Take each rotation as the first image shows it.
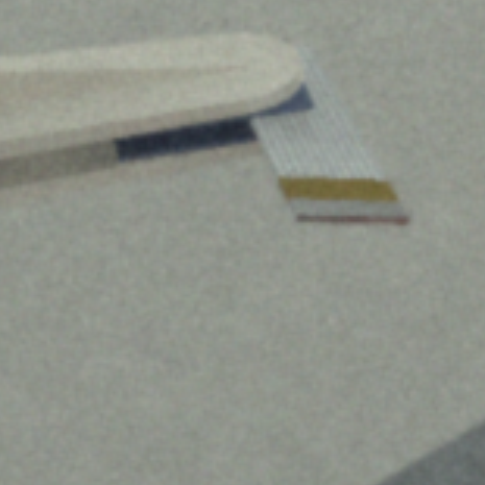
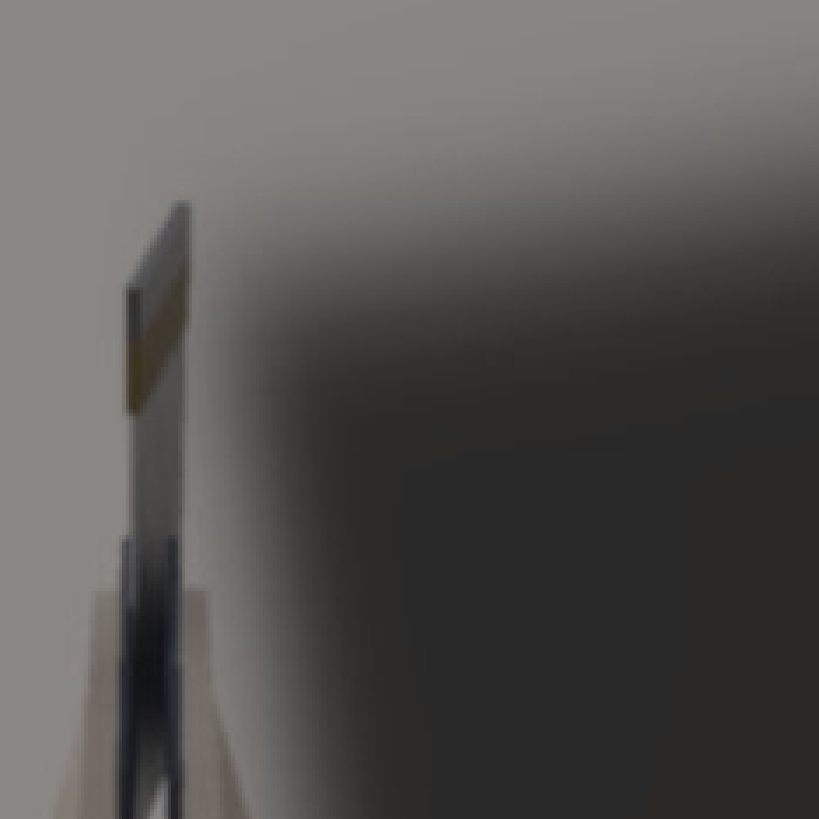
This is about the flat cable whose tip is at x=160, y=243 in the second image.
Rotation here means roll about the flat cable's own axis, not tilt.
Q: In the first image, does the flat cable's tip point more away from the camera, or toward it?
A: Toward
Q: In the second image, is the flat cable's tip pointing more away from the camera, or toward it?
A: Toward
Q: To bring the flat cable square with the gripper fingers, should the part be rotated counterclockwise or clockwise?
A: Counterclockwise
